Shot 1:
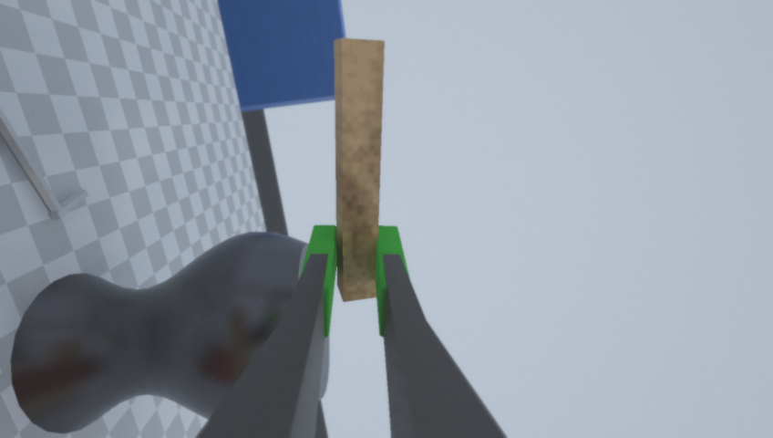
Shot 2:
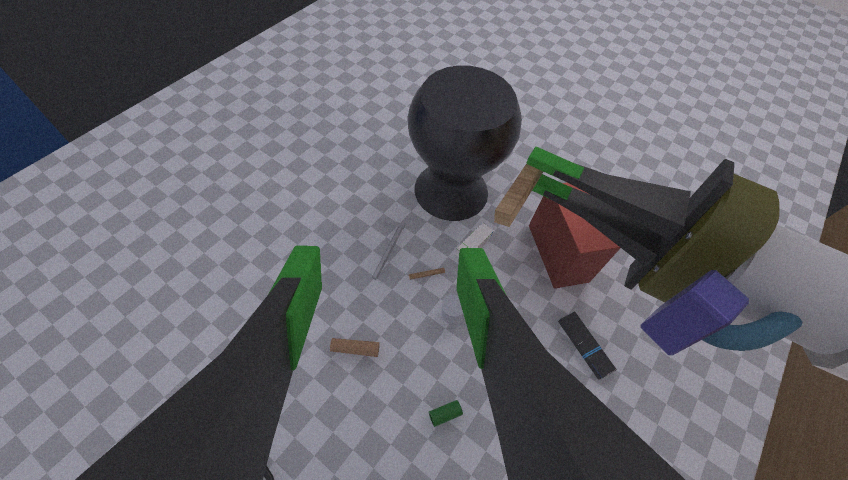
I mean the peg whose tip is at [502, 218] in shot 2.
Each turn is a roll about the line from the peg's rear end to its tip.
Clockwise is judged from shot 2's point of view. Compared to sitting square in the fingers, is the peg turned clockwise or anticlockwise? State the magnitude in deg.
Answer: 13° anticlockwise
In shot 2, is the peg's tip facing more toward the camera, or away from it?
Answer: toward
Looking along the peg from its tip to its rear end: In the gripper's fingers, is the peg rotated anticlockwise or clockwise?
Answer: anticlockwise
